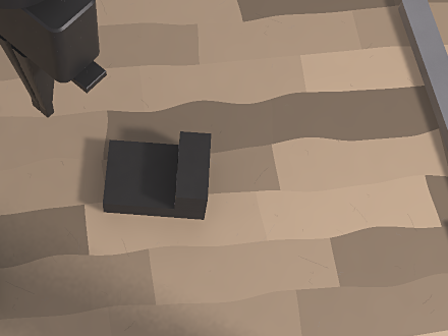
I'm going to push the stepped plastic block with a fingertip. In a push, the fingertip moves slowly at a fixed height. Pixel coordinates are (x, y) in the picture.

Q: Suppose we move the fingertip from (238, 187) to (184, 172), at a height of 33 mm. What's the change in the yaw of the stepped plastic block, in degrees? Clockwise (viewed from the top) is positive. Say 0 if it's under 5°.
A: 0

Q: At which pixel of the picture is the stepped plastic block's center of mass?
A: (166, 177)

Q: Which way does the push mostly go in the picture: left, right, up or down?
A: left
